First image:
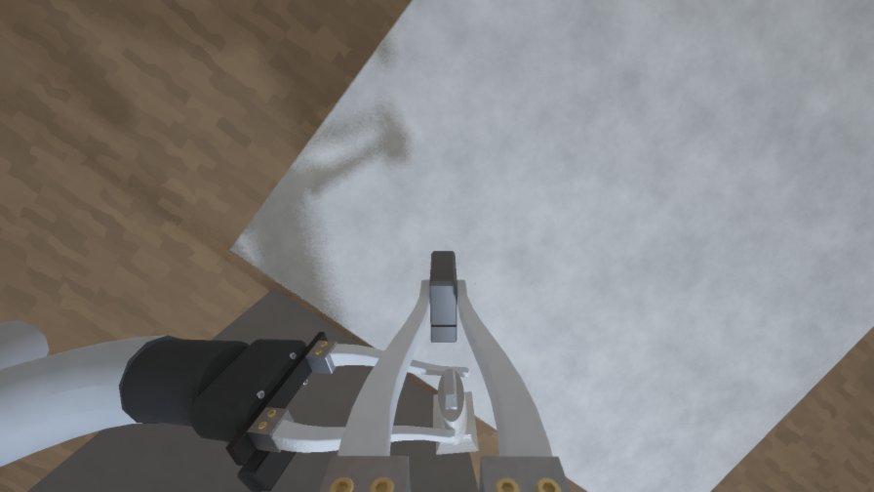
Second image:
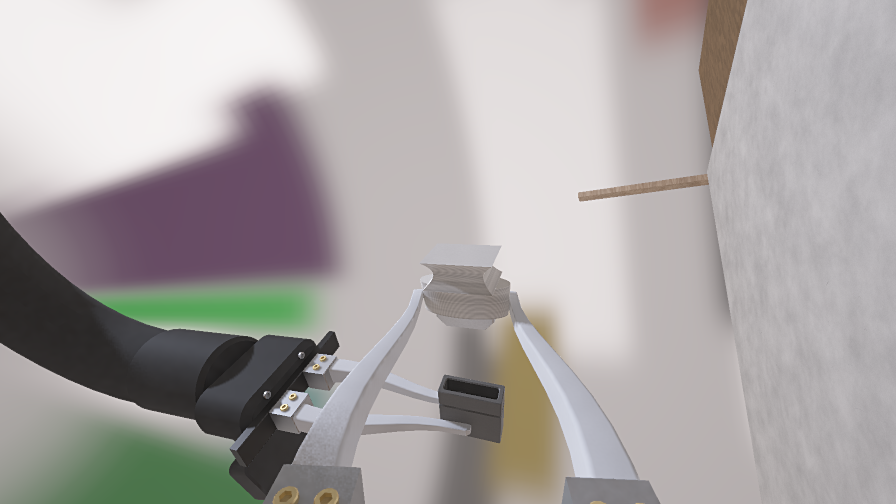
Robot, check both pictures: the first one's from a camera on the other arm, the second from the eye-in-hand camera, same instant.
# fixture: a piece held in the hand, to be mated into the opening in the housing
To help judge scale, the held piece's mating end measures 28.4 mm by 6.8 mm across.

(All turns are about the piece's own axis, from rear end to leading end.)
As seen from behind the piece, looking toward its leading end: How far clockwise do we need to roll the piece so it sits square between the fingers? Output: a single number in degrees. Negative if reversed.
-14.5

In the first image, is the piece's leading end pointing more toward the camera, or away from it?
Toward

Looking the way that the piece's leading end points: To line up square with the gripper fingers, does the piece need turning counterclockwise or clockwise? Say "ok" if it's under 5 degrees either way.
Counterclockwise

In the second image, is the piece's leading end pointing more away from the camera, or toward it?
Away

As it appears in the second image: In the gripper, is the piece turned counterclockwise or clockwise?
Clockwise
